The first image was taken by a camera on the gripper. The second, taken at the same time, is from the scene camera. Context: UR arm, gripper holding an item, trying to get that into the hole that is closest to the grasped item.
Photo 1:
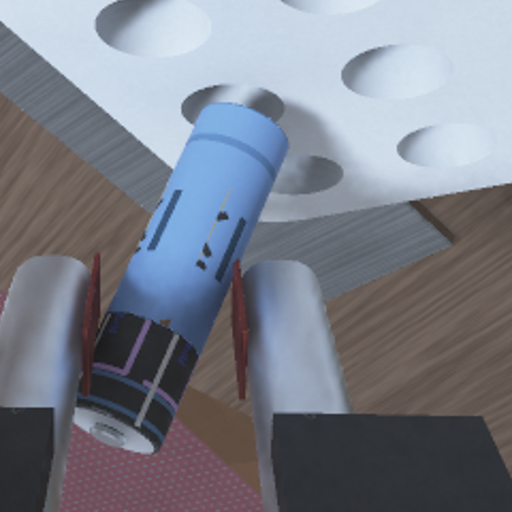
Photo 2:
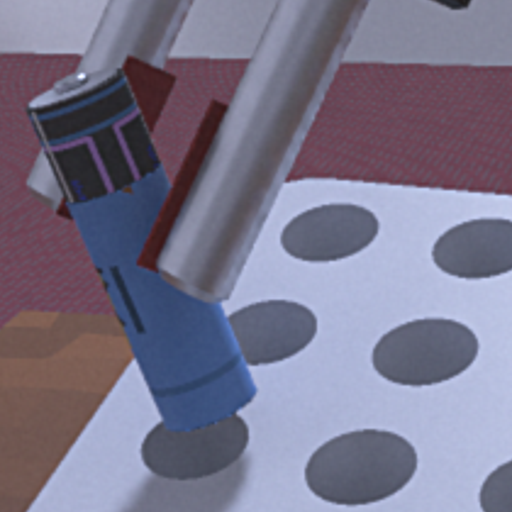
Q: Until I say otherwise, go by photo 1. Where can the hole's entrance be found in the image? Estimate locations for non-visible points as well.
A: x=232, y=109
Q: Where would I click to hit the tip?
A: x=245, y=129
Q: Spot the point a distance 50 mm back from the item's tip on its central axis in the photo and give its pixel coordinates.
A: x=109, y=430
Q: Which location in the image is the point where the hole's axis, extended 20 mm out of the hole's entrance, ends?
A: x=233, y=229
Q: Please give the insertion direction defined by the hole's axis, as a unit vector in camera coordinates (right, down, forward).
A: [0.02, -0.90, 0.43]
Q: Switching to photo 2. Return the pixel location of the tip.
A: x=211, y=409
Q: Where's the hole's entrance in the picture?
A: x=194, y=442
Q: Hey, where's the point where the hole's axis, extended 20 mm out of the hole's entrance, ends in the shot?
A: x=165, y=334
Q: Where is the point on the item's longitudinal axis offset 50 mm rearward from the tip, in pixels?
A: x=72, y=87
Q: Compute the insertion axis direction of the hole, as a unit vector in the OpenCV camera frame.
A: [0.15, 0.74, 0.65]
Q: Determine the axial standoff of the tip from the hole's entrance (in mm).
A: 5.1 mm
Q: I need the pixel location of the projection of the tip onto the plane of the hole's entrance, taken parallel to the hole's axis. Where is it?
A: x=218, y=436
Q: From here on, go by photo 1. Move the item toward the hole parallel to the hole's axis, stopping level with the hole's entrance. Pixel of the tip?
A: x=245, y=99
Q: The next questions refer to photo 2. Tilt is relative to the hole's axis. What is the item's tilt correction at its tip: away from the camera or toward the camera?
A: The tip needs 20° away from the camera.
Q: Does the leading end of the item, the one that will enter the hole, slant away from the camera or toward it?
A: toward
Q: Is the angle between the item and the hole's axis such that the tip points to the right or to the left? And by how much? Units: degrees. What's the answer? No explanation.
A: Right, 8°
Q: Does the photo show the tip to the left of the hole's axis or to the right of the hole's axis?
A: Right
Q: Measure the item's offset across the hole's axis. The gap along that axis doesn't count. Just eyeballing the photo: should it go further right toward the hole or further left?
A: It should go further left.
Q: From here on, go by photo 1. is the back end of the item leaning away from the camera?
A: no
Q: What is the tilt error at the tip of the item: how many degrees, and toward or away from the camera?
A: 4° away from the camera
